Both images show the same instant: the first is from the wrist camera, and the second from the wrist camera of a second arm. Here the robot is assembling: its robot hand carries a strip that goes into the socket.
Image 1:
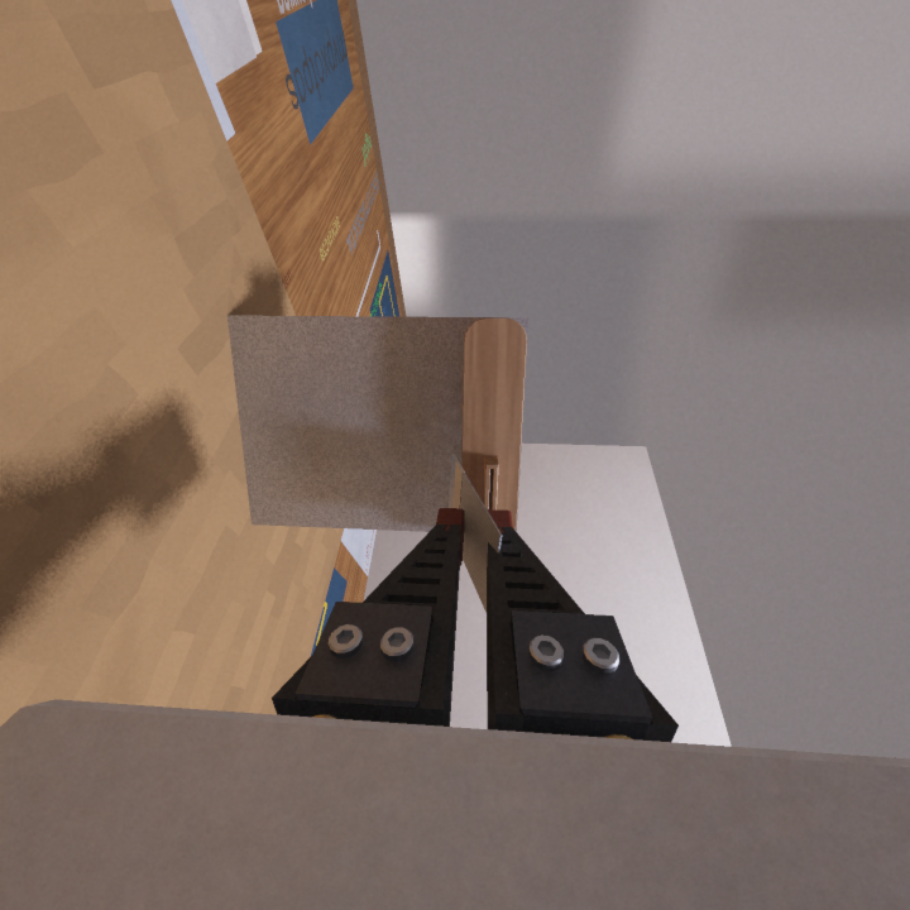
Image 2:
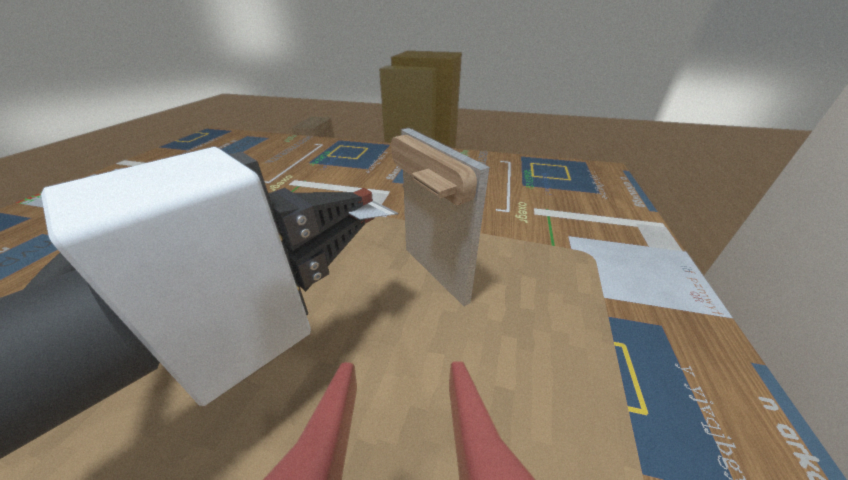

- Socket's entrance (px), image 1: [490, 504]
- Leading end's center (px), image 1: [450, 492]
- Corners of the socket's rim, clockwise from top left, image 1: [490, 469], [493, 469], [490, 538], [487, 538]
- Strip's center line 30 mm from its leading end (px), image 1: [484, 559]
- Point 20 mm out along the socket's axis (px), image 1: [492, 525]
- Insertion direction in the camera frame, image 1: [0.06, -0.23, 0.97]
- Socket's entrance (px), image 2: [425, 185]
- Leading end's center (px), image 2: [382, 205]
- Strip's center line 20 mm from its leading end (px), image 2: [362, 207]
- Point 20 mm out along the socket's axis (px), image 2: [400, 193]
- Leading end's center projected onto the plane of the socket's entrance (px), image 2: [414, 195]
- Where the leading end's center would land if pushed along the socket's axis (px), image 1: [455, 470]

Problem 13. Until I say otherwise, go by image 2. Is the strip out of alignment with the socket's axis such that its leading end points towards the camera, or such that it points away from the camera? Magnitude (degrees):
Away, 28°

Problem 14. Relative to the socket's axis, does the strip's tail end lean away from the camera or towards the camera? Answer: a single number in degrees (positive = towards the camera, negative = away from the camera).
+28

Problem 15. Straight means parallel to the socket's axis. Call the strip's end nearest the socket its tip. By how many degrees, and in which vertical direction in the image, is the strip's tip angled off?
8° down

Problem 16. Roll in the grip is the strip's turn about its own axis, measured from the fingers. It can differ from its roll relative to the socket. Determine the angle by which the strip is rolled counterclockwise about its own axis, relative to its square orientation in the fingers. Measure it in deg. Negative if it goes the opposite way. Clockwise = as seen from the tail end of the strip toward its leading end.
-4

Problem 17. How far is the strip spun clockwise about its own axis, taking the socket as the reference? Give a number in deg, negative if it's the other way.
0

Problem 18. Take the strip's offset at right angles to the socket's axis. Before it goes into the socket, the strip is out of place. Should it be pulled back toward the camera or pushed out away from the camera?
Pulled back

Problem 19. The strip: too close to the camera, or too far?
Too far

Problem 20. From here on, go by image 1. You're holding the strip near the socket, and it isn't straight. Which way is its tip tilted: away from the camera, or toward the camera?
toward
